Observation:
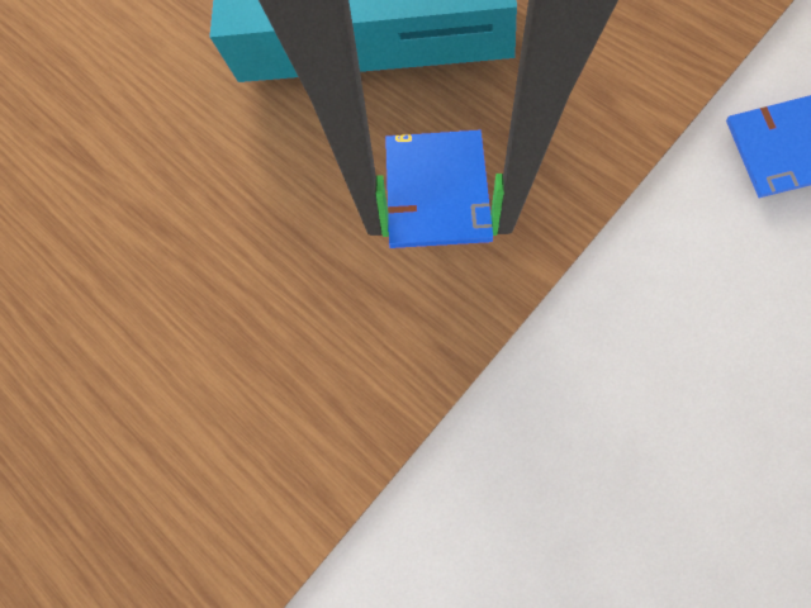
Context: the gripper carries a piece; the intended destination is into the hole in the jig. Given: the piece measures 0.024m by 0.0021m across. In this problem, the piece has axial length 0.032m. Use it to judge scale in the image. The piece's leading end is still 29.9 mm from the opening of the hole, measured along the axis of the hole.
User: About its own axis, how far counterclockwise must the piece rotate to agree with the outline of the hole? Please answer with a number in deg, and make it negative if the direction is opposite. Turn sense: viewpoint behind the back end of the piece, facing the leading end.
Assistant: +4.9
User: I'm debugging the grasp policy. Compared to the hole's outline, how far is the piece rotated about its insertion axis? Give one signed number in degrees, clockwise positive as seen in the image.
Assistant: 4.9°
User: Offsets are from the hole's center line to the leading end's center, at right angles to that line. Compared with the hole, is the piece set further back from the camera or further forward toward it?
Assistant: Further back
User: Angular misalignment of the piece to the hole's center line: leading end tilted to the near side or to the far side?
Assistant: Far side
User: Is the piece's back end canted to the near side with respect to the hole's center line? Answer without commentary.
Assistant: Yes
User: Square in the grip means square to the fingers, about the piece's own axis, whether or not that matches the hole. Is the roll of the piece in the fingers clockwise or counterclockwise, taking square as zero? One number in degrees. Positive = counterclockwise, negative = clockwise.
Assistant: +0.3
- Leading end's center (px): (433, 135)
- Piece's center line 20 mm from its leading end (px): (437, 200)
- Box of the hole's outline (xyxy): [398, 24, 492, 40]
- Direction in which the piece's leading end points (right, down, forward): [-0.04, -0.90, 0.44]
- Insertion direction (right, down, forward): [0.00, -0.96, 0.28]
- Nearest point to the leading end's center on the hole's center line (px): (447, 132)
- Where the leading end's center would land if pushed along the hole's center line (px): (431, 36)
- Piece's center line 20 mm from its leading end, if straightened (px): (434, 207)
